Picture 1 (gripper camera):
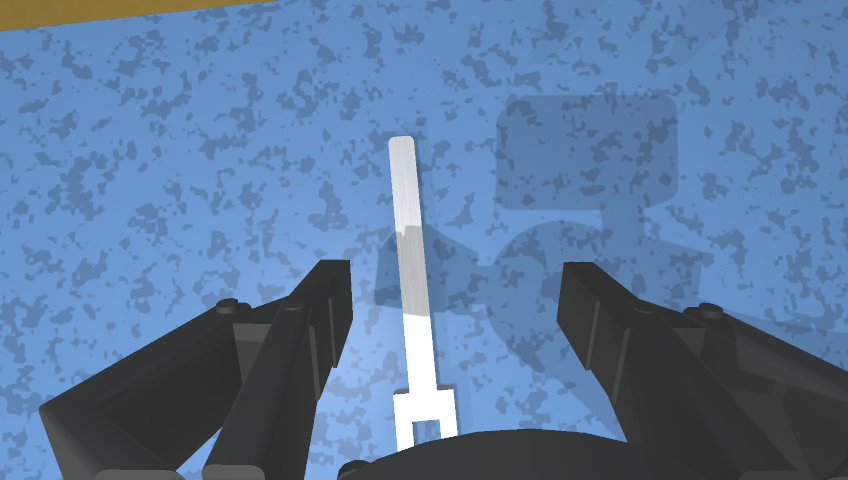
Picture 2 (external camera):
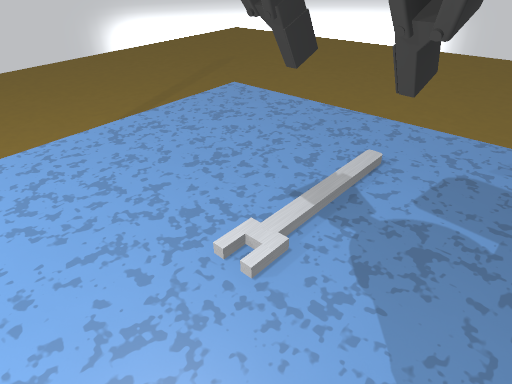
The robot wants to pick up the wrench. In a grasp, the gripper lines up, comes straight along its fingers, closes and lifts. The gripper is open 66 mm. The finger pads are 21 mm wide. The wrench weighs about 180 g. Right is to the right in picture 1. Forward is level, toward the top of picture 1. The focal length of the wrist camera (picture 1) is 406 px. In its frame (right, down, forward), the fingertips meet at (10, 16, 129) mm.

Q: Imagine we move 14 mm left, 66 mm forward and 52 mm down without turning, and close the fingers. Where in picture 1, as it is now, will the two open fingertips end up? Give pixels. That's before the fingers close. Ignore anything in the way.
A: (343, 143) and (486, 144)

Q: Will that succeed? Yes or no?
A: No

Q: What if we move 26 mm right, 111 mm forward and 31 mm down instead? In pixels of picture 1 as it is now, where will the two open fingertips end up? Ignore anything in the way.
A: (431, 23) and (586, 25)

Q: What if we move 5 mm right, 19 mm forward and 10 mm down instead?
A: (372, 234) and (562, 236)

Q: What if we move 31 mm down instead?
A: (365, 288) and (533, 290)

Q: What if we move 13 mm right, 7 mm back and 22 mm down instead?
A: (397, 307) and (576, 308)
